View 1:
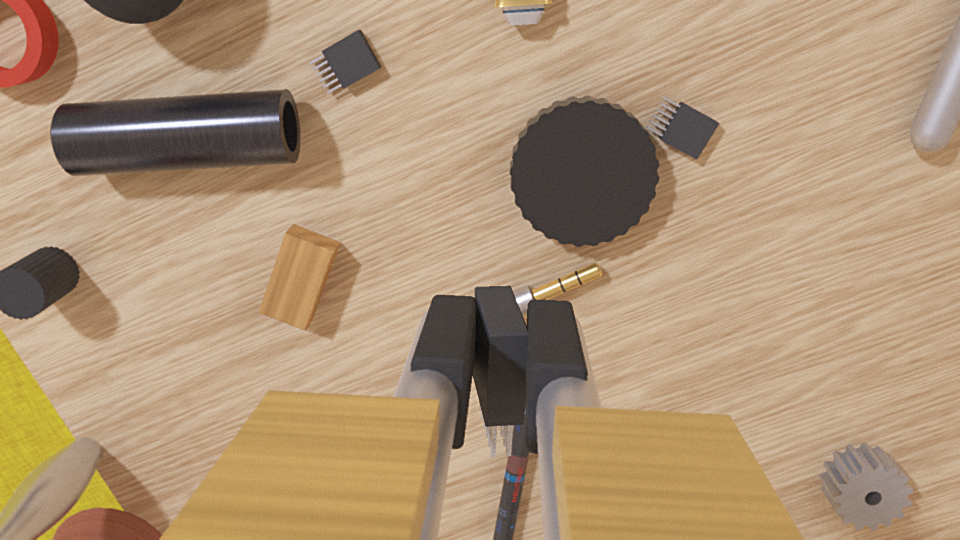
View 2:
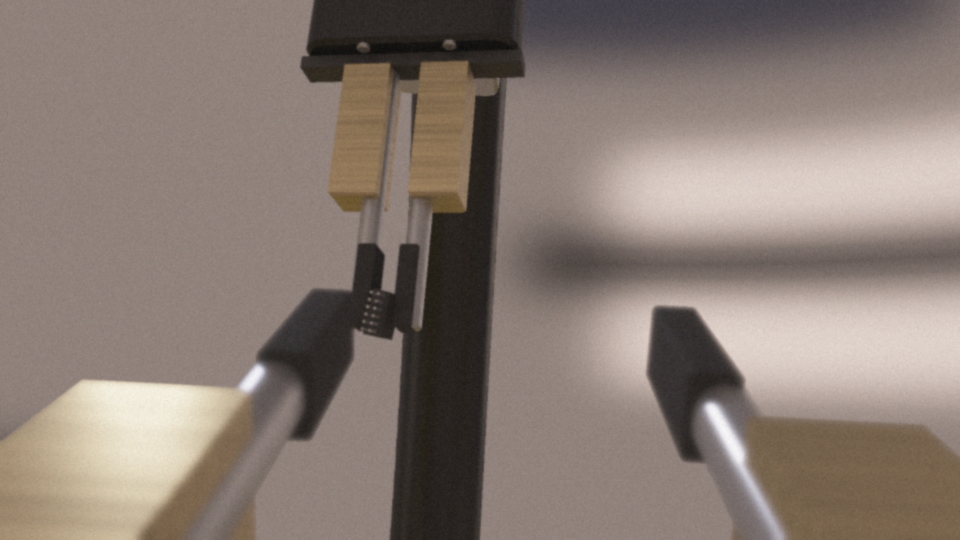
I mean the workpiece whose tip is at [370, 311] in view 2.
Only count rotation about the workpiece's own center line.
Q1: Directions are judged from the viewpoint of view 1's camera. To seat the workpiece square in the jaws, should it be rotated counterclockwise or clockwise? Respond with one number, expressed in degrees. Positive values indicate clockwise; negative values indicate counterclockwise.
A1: 11
